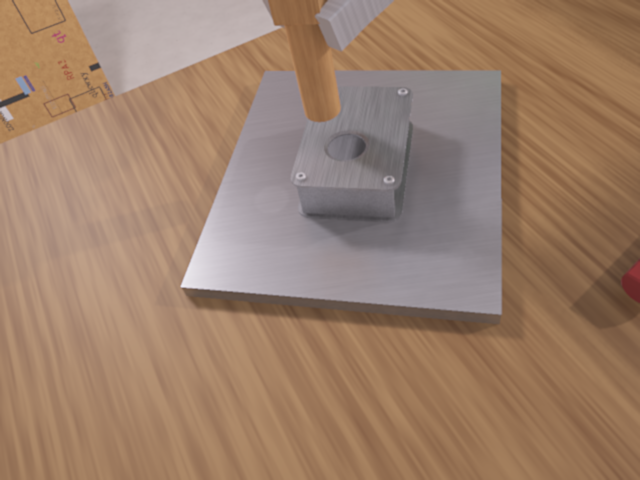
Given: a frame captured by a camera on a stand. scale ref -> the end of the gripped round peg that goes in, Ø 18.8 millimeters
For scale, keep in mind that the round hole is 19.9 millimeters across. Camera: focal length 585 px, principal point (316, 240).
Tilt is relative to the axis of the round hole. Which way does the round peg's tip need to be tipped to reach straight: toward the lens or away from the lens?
Toward the lens, by 2°.

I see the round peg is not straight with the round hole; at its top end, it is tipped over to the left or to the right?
It is tipped to the left.

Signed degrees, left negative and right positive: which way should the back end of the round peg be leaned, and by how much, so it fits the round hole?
+2°

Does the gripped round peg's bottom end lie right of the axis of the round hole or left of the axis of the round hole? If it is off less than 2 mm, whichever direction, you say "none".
Left

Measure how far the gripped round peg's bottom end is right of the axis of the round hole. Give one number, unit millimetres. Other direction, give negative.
-9.5

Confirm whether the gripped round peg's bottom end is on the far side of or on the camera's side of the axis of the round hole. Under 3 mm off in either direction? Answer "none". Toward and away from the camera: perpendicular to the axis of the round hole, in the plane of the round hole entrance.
Far side

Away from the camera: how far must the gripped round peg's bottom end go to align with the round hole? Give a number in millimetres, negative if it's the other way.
-14.6
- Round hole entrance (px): (346, 145)
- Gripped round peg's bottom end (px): (322, 109)
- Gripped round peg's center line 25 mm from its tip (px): (314, 69)
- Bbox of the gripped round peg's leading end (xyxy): [304, 97, 340, 122]
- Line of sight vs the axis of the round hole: 48°
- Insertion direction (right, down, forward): [0.14, 0.62, 0.77]
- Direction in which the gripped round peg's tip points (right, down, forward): [0.16, 0.59, 0.79]
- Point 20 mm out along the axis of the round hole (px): (342, 115)
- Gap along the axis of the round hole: 13.5 mm
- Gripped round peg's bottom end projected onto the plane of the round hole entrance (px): (325, 129)
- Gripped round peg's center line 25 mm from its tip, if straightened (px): (316, 68)
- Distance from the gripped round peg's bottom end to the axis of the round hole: 17.4 mm
